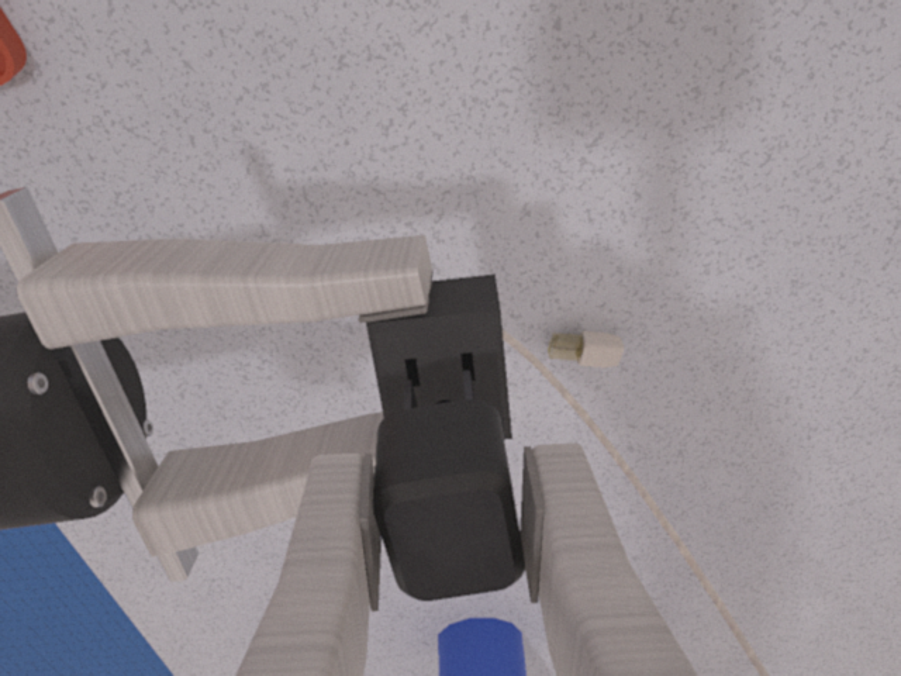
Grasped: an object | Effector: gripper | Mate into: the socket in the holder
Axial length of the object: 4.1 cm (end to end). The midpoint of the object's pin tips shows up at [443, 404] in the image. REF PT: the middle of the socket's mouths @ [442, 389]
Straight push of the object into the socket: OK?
No. Tilt the object's rear end 2° left and 5° closer to the camera, pivoting on its tip. Roll it 4° clockwise, as seen from its rear end. Then guide it straight in.
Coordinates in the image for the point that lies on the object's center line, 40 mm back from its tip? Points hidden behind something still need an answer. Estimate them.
[452, 546]
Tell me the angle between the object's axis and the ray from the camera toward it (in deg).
38°
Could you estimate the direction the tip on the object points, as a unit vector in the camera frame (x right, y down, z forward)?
[-0.05, -0.54, 0.84]
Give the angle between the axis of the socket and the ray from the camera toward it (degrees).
32°
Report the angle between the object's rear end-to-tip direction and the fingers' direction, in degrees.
0°
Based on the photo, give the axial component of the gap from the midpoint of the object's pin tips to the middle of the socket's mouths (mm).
6.9 mm
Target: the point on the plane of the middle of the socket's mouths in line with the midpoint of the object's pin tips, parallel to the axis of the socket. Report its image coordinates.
[443, 388]
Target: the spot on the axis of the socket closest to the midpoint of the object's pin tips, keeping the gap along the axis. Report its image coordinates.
[442, 405]
